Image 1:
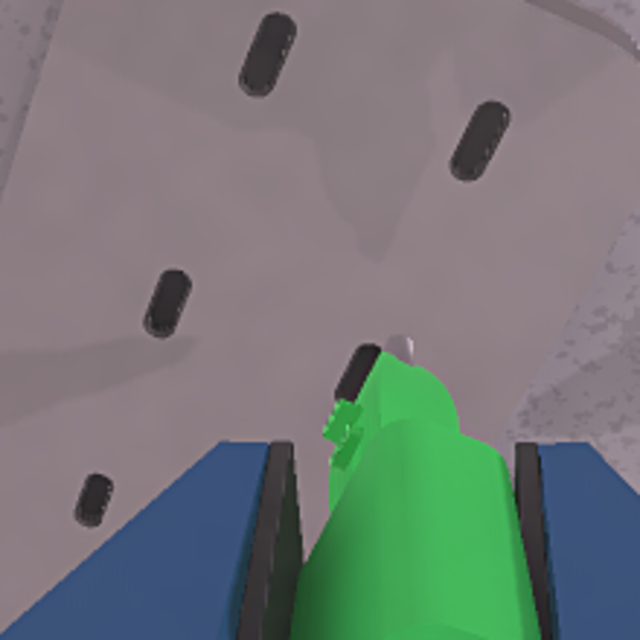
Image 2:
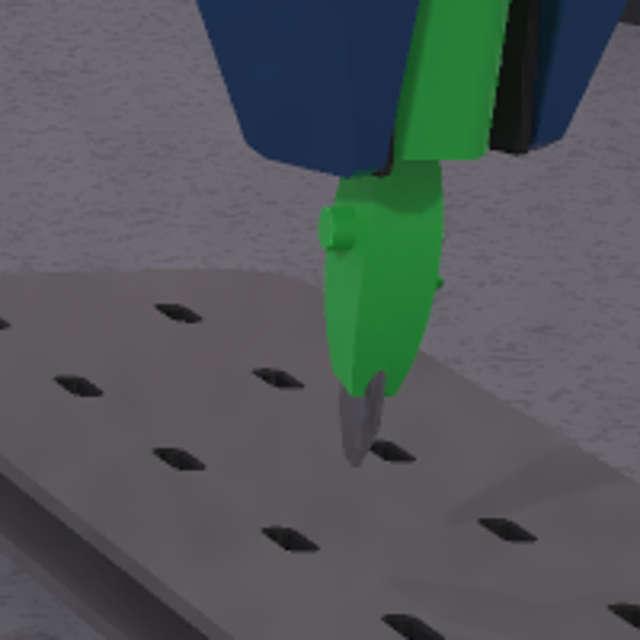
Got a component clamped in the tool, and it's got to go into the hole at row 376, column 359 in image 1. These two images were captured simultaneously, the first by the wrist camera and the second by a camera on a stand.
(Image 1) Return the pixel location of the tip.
(387, 349)
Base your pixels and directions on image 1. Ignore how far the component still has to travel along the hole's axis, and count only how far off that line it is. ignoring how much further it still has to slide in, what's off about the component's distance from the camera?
it's too close
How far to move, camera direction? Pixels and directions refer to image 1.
9.5 mm away from the camera.
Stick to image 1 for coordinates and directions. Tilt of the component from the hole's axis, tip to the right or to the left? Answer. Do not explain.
left
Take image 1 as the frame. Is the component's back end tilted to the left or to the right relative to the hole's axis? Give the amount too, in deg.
right, 3°
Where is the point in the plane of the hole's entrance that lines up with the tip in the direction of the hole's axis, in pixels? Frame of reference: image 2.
(344, 571)
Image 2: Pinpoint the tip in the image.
(352, 460)
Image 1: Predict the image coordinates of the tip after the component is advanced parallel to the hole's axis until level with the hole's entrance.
(392, 291)
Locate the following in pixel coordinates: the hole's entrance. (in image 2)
(290, 539)
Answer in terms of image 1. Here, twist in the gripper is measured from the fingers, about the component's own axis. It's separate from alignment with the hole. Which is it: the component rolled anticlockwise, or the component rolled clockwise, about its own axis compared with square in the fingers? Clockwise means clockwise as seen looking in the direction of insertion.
clockwise
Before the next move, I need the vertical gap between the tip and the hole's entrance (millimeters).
8.9 mm
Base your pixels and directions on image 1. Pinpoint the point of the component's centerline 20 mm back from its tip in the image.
(393, 472)
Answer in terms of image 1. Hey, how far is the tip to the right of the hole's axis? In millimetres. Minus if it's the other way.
+2.1
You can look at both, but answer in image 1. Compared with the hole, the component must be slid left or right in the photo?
Left
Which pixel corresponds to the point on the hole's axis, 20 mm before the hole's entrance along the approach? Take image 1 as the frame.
(344, 523)
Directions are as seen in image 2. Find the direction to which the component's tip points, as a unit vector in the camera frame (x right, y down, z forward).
[-0.08, 0.88, 0.47]
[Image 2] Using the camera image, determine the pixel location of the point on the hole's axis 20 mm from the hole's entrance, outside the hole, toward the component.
(306, 294)
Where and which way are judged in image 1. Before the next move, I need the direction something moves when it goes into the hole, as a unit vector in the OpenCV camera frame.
[0.00, -0.52, 0.86]
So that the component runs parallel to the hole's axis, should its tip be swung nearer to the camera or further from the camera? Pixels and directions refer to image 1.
nearer
